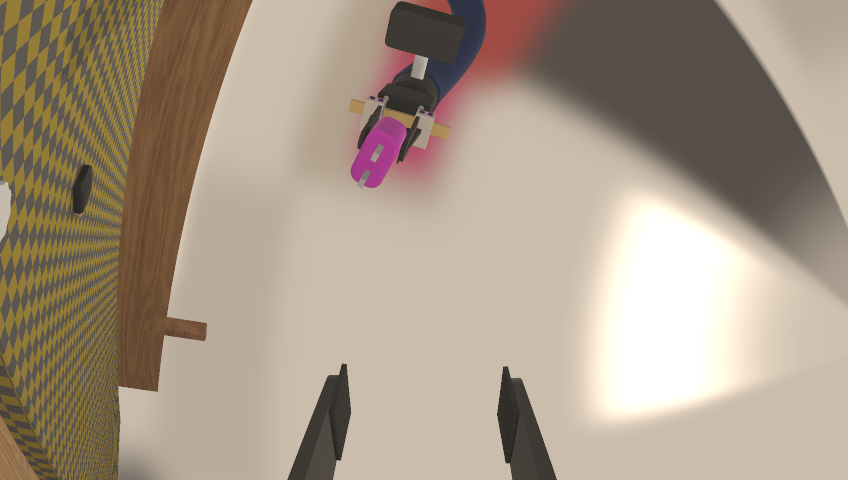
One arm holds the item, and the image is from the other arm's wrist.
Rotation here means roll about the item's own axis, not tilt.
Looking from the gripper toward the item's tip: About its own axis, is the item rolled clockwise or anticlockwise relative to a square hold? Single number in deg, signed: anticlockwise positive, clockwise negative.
12.8
